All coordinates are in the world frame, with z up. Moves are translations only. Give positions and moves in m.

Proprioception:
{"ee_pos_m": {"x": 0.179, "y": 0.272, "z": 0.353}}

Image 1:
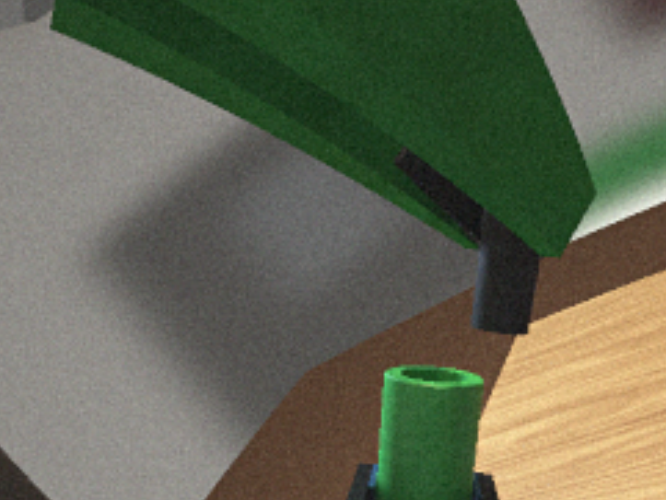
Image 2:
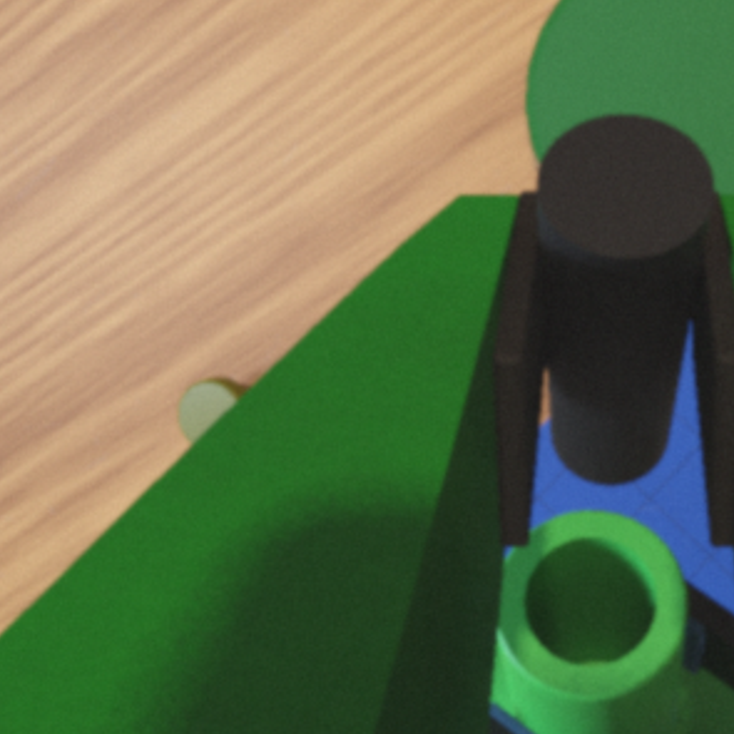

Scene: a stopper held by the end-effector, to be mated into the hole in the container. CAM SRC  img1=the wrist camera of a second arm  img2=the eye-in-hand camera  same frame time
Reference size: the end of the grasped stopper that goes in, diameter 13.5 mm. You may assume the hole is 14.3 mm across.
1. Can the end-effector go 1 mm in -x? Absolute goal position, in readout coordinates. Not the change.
{"x": 0.178, "y": 0.272, "z": 0.353}
